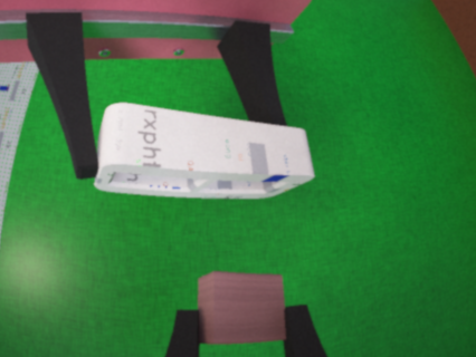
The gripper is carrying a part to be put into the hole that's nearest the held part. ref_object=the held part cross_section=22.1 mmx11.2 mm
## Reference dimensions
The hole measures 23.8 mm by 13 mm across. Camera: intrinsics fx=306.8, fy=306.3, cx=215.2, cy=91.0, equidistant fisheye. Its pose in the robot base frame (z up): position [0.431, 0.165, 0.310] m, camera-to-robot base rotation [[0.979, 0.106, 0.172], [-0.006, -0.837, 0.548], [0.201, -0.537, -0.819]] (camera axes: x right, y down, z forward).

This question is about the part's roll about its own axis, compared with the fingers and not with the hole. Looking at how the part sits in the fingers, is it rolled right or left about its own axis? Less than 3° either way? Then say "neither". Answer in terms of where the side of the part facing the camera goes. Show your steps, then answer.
Across its leading end, its midline runs from (207, 274) to (270, 277)
Square in the fingers, that would run from (204, 277) to (275, 274)
So it's rolled about 25° right
Answer: Right

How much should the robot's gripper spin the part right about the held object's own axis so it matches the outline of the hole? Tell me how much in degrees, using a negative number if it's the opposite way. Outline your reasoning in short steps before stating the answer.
Across its leading end, its midline runs from (207, 274) to (270, 277)
Matched to the hole, that would run from (207, 274) to (270, 277)
So it's rolled about 0°
Answer: 0

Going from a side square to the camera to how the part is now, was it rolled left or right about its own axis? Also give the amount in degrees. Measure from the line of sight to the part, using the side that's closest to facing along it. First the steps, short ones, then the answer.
Across its leading end, its midline runs from (207, 274) to (270, 277)
Square to the camera, that would run from (204, 277) to (276, 274)
So it's rolled about 29° right
Answer: Right, 29°

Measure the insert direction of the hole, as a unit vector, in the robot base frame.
[-0.07, 1.00, 0.01]

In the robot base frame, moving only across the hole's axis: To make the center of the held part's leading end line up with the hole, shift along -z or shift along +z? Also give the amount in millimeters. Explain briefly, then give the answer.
Move right ≈ 3.6 mm, along [0.95, 0.07, 0.29]
Move to the far side ≈ 1.6 mm, along [0.29, 0.03, -0.96]
z: 3.6 × 0.29 + 1.6 × -0.96 = -0.5 mm
Answer: -z, 0.5 mm

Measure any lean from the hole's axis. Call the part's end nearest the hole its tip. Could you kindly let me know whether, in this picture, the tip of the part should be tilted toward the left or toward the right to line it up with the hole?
The tip should be tilted toward the left.

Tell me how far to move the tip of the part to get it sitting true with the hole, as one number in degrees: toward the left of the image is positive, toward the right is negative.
3°

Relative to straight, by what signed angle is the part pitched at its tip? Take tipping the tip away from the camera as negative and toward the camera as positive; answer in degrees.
-15°

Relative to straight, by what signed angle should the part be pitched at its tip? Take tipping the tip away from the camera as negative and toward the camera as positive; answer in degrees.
+15°

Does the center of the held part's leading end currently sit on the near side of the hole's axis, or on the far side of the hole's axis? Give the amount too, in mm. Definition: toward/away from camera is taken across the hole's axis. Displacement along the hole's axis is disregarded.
Near side, 1.6 mm

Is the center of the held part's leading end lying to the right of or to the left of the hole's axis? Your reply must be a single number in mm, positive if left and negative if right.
3.6
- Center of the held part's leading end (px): (240, 276)
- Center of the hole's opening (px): (243, 187)
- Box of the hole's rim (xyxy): [201, 181, 284, 192]
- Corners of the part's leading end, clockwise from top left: (200, 277), (214, 270), (280, 274), (261, 281)
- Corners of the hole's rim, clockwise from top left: (201, 191), (218, 181), (284, 183), (263, 192)
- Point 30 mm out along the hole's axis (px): (253, 280)
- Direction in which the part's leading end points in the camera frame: [0.00, -0.69, 0.72]
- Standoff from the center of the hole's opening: 28.3 mm
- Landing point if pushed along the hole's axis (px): (232, 188)
